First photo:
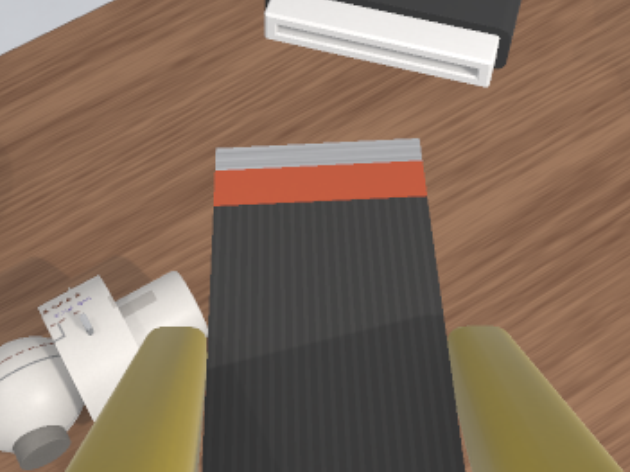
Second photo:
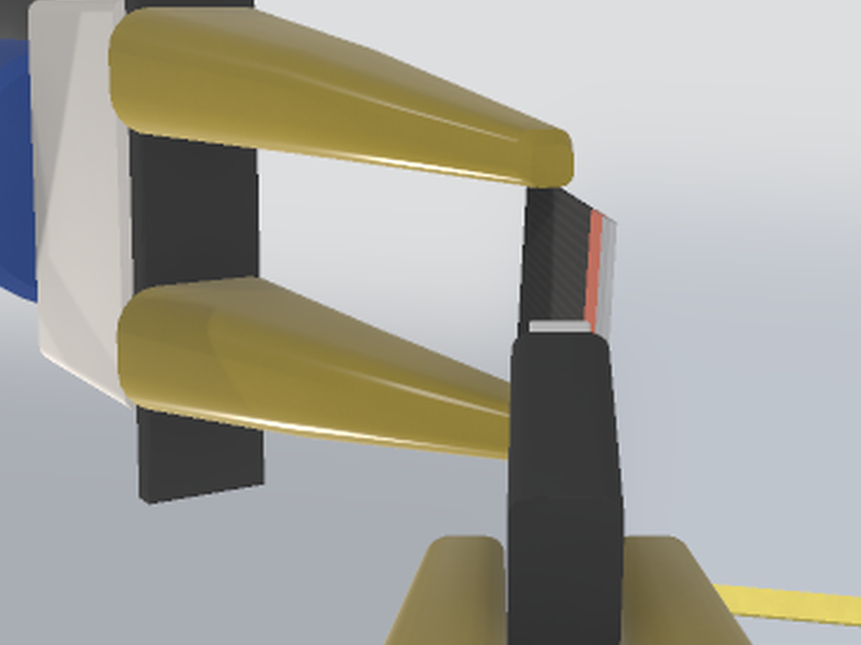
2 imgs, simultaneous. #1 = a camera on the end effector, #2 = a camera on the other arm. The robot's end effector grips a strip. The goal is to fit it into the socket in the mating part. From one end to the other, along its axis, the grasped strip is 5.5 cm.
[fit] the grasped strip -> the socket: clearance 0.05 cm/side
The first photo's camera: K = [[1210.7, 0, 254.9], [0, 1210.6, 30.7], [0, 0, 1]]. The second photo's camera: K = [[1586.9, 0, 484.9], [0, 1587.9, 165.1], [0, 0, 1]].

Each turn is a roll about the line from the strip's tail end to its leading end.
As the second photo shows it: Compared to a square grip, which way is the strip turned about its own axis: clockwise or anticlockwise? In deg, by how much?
Clockwise, 3.8°
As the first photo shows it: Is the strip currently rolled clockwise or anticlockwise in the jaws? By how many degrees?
Anticlockwise, 3.8°
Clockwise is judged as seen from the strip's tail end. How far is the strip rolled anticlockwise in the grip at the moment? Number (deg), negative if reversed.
3.8
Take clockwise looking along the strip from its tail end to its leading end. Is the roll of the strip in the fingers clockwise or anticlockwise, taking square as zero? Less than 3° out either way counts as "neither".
Anticlockwise
